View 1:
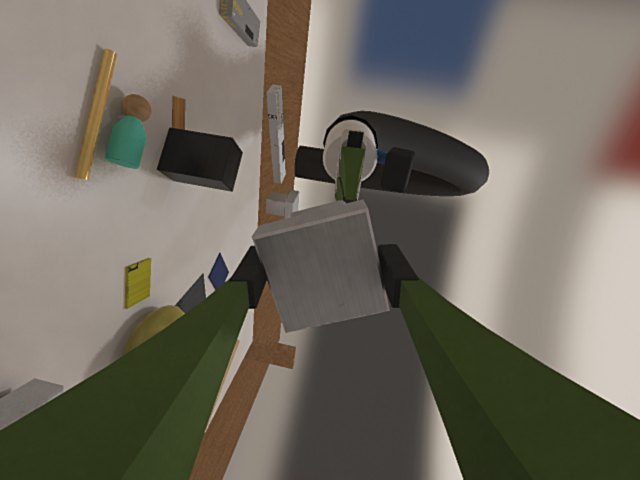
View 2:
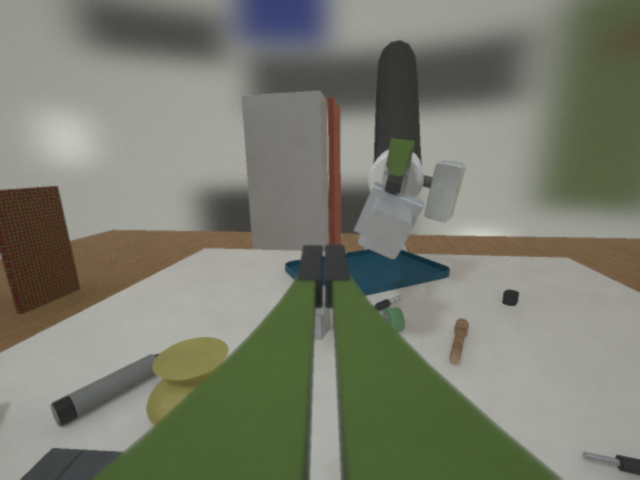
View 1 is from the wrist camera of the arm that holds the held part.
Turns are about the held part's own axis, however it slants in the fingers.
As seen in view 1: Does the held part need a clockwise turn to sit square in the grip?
yes
